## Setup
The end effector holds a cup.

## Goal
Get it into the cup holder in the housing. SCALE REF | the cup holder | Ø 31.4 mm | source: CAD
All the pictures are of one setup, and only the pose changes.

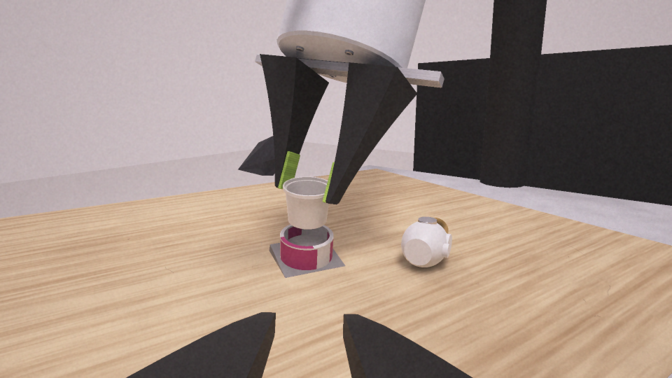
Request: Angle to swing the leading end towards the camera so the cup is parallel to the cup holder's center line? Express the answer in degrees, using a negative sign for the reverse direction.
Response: 0

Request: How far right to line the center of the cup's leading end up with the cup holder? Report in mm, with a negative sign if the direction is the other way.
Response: 0

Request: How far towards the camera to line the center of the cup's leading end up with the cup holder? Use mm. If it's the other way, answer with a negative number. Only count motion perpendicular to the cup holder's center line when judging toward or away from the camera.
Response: -1
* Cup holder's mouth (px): [306, 233]
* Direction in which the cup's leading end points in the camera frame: [-0.05, 0.92, 0.39]

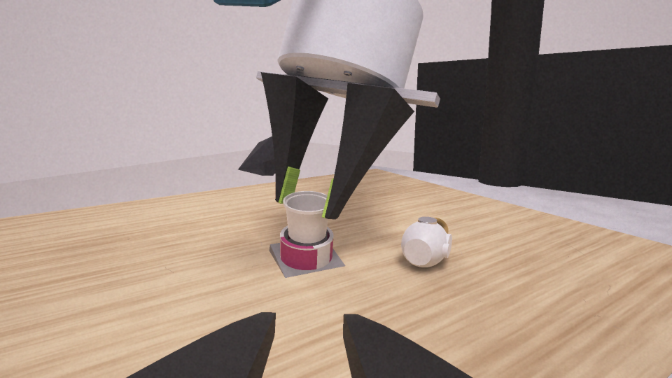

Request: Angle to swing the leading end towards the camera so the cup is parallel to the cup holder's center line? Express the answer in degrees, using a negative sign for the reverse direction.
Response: 0

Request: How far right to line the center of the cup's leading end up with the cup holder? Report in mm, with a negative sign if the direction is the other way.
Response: 0

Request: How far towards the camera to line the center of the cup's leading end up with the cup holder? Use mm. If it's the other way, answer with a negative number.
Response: 0
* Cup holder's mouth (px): [306, 233]
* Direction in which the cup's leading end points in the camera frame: [-0.05, 0.92, 0.39]

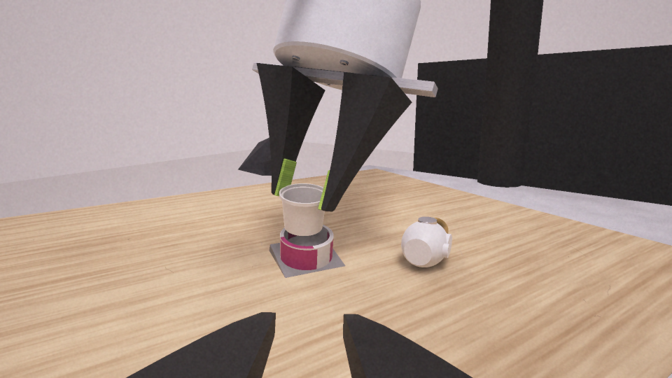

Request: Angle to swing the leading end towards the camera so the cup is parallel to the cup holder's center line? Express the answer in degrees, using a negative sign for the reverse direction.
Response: 0

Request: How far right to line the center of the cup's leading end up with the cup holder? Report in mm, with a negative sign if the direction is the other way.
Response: +2

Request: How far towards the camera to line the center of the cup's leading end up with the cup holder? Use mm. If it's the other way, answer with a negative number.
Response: 0
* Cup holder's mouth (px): [306, 233]
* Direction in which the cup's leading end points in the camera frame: [-0.06, 0.92, 0.39]

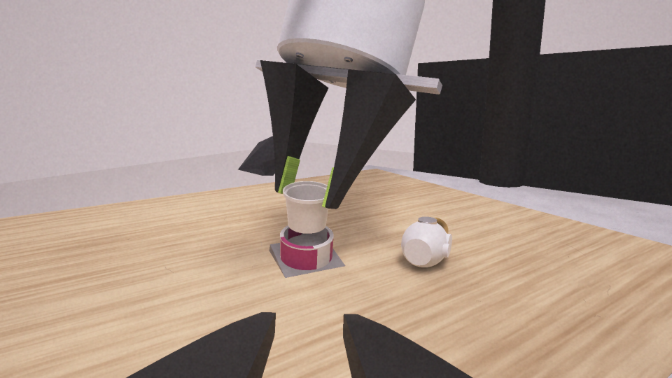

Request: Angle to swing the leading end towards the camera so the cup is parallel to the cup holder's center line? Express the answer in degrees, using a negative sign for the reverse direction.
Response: 0

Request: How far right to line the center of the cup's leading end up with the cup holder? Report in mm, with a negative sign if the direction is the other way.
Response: 0

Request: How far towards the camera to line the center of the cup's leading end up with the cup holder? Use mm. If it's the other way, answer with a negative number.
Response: 0
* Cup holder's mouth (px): [306, 233]
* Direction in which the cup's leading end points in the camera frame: [-0.05, 0.92, 0.39]

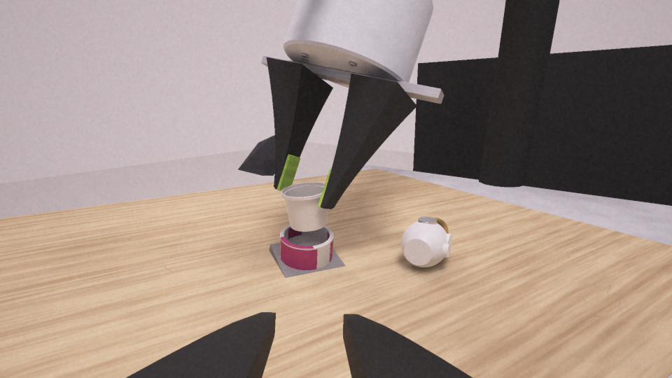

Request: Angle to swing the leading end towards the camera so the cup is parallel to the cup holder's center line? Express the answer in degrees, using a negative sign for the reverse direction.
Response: -5

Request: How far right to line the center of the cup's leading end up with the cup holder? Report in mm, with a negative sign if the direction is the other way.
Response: -1

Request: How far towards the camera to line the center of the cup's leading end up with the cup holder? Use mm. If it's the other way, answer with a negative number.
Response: +2
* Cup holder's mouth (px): [306, 233]
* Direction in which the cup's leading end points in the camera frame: [0.08, 0.95, 0.31]

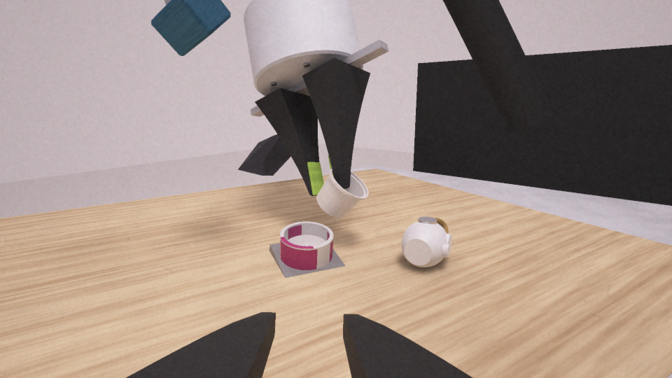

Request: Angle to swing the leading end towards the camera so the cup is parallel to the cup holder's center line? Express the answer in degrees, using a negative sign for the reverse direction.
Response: +11

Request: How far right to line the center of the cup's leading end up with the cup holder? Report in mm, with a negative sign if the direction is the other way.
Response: -16

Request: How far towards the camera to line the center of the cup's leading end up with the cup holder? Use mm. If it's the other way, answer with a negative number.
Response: +26
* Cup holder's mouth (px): [306, 233]
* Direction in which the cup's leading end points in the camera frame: [-0.55, 0.70, 0.46]

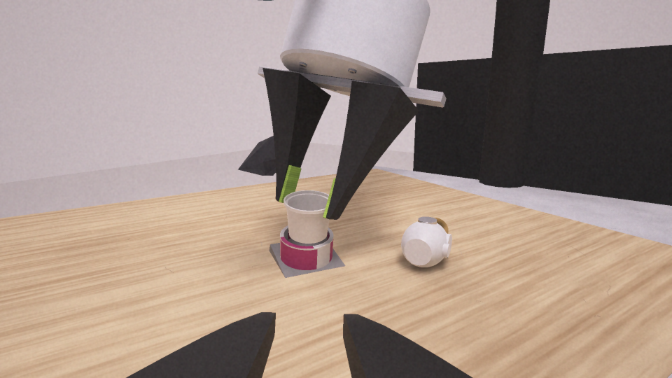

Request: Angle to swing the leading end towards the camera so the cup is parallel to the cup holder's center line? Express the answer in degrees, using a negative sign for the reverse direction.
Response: 0

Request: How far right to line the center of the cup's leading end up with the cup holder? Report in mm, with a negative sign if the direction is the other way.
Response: -1

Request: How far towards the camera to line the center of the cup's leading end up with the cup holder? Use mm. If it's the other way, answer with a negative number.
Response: -4
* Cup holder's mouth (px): [306, 233]
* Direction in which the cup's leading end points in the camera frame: [-0.05, 0.92, 0.39]

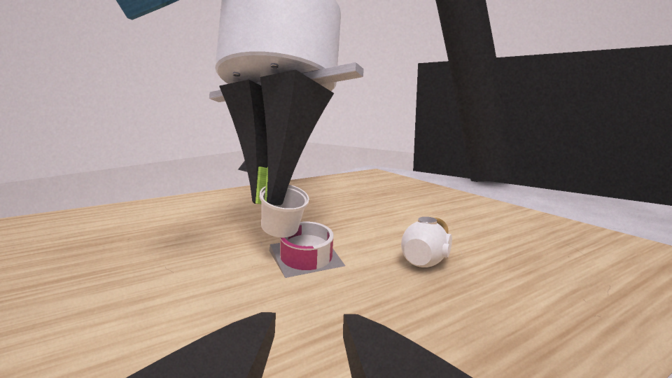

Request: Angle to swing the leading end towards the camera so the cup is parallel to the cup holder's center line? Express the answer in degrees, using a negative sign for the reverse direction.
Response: +6

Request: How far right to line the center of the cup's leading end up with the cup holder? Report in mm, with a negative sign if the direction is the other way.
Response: +19

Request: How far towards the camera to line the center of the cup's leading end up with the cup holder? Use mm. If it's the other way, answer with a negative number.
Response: +7
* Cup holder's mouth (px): [306, 233]
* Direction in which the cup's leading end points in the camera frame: [-0.20, 0.86, 0.46]
